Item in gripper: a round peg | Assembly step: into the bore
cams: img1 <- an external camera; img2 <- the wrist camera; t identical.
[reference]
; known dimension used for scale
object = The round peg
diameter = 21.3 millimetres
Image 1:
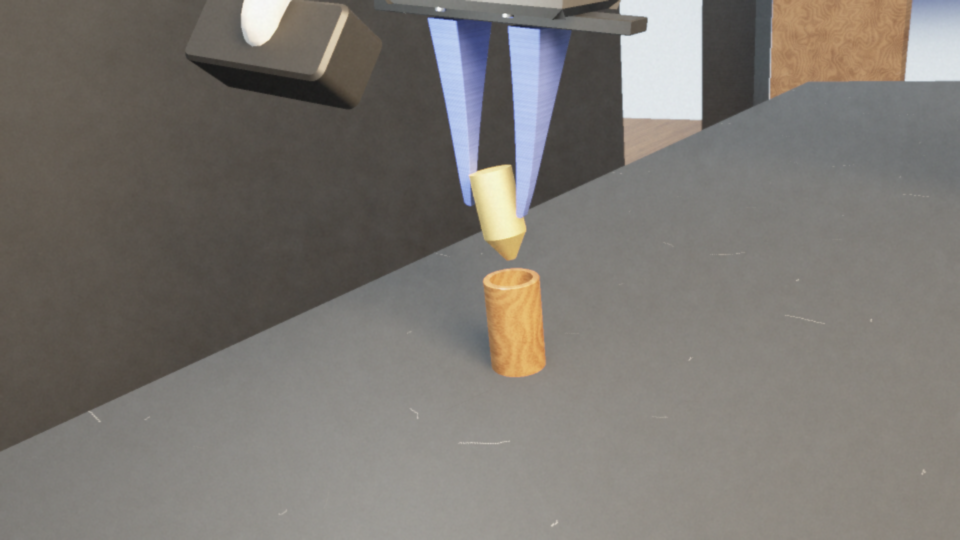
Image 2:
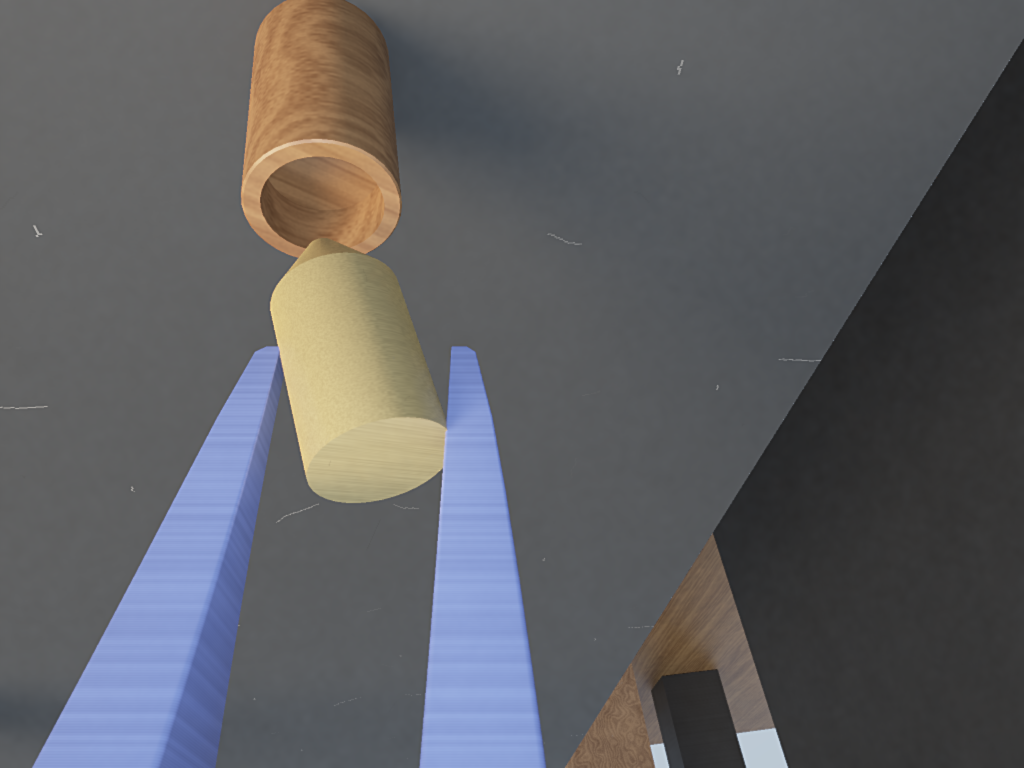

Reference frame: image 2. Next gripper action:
Tilt the round peg's rear end 10.6° to the left, pivoting on its leading end. Move the round peg 0.9 mm nearer to the camera. Then push it straight in.

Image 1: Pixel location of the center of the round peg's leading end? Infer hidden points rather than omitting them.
(511, 258)

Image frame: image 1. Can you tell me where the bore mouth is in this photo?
(511, 278)

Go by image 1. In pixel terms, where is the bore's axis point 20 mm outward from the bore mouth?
(507, 240)

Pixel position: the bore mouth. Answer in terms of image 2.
(323, 206)

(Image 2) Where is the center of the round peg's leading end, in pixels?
(322, 248)

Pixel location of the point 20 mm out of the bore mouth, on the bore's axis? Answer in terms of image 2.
(323, 286)

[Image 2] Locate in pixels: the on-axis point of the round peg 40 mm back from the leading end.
(373, 432)

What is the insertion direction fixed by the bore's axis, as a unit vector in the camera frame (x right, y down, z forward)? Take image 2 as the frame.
[-0.14, -0.79, 0.59]

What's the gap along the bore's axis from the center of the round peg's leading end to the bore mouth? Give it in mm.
10.1 mm

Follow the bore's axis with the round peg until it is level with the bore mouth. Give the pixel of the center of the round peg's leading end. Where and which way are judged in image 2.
(322, 210)

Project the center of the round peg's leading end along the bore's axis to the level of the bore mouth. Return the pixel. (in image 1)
(512, 277)
